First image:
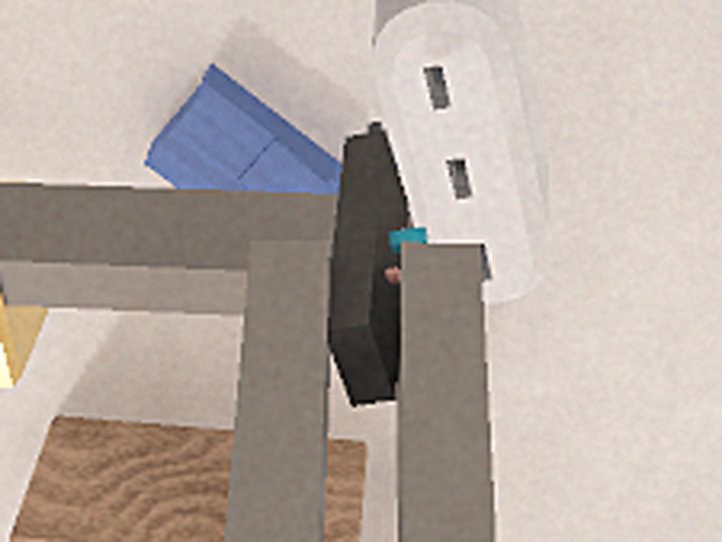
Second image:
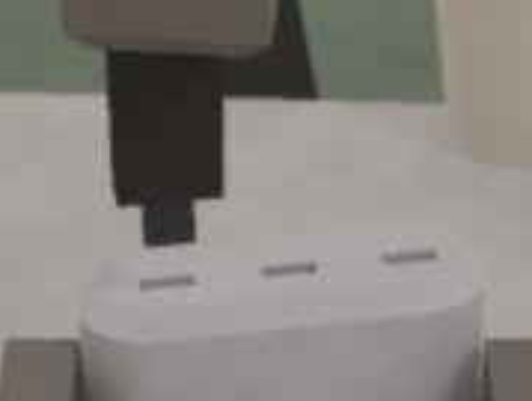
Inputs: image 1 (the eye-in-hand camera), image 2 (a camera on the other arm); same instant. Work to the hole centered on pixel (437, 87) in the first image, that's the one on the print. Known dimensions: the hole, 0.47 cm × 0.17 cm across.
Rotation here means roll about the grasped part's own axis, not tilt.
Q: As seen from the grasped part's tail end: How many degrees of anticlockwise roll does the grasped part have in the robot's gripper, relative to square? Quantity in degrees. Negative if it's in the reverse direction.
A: 16

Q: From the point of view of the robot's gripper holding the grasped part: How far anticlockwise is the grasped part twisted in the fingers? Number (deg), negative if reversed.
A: 16

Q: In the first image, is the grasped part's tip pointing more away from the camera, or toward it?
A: Away

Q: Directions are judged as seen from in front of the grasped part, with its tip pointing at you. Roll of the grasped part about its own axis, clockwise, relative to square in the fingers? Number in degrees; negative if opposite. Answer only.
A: 16
